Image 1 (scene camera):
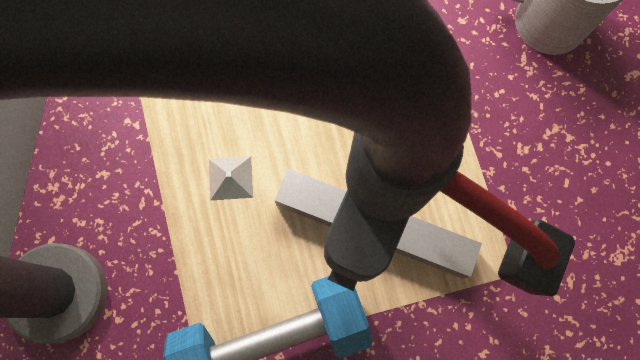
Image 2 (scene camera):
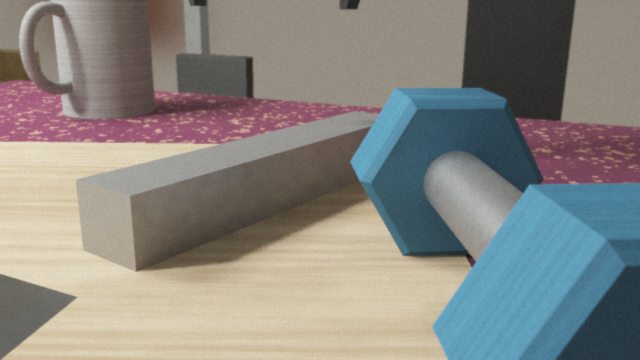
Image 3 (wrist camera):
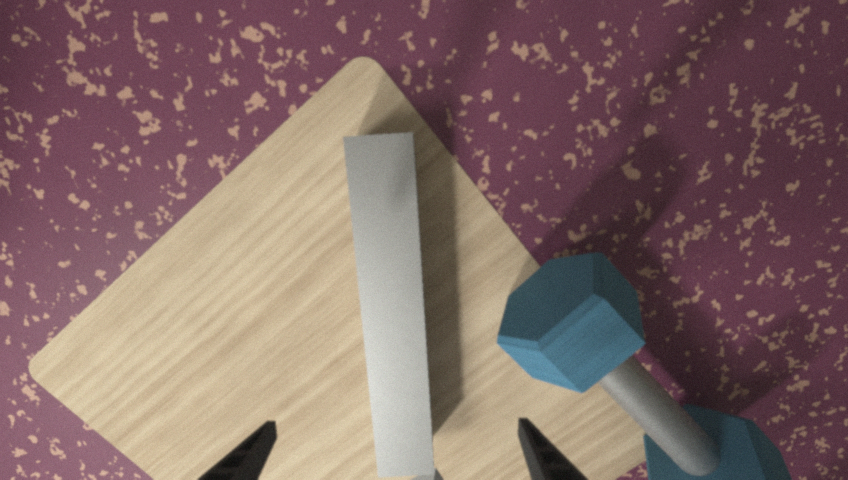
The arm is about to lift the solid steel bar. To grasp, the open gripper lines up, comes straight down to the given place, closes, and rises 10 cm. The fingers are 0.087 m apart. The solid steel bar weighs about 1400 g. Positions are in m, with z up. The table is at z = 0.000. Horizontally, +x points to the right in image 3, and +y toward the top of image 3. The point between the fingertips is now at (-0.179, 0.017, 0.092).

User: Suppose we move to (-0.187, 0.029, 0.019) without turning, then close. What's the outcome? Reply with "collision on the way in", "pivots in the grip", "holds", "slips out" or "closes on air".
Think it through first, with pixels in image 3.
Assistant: Open fingertips: (311, 313) and (469, 311)
Their height above the table: 0.019 m
Way in: clear.
The fingers overlap it by 0.010 m from their tips.
Width at the pads: 0.032 m
Once gripped, the pads press on it head-on.
Weight: about 1400 g
Center of mass: (395, 312), 0.002 m horizontally from the middle of where it's gripped
The pads can hold that.
Answer: holds
